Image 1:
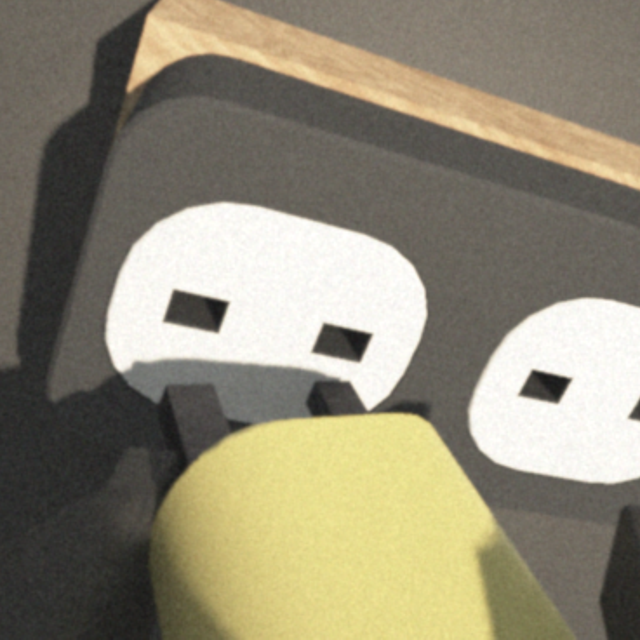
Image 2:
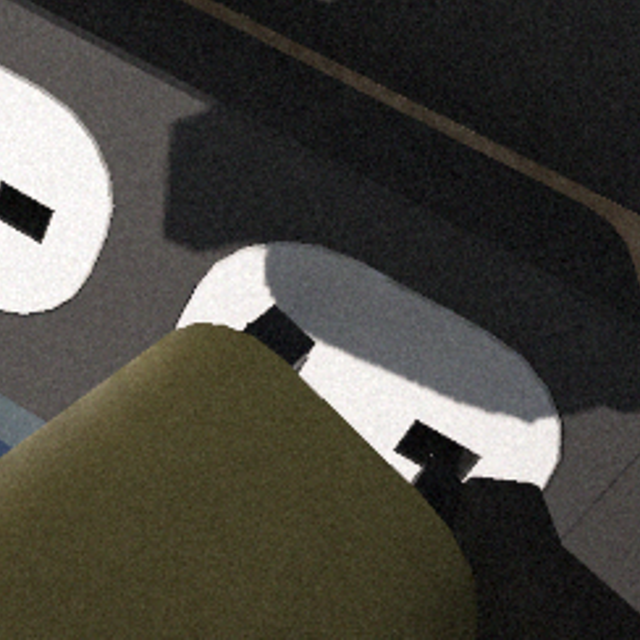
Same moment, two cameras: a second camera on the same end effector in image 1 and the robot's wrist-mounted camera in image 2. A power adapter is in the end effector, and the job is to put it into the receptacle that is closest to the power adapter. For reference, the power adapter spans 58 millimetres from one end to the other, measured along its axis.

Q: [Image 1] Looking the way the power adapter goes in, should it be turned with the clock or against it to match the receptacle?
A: Against it
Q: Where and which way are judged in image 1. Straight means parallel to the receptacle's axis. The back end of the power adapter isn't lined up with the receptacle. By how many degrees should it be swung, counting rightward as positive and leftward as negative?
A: -19°
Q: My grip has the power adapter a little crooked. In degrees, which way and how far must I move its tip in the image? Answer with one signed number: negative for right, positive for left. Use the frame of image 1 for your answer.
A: -19°
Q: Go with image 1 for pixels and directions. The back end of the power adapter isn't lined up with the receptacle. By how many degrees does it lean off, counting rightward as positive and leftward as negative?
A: +19°
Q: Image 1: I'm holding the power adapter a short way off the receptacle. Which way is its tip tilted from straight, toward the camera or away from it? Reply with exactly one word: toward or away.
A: toward
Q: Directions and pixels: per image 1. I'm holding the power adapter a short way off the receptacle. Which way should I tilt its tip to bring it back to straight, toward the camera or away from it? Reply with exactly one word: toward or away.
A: away
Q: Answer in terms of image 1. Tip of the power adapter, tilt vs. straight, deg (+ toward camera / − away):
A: 5°
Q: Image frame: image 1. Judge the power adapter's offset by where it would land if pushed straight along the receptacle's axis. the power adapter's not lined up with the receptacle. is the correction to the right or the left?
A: to the right
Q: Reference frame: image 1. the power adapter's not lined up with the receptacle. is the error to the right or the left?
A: to the left
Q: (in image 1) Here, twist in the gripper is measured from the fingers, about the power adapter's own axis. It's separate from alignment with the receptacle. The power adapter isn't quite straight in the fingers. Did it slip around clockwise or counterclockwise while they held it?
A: It slipped around clockwise, 23 degrees.
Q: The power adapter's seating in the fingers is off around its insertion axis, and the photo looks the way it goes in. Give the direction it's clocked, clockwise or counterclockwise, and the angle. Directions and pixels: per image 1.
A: clockwise, 23°
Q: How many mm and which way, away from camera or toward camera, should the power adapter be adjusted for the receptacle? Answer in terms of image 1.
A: 5.9 mm toward the camera.
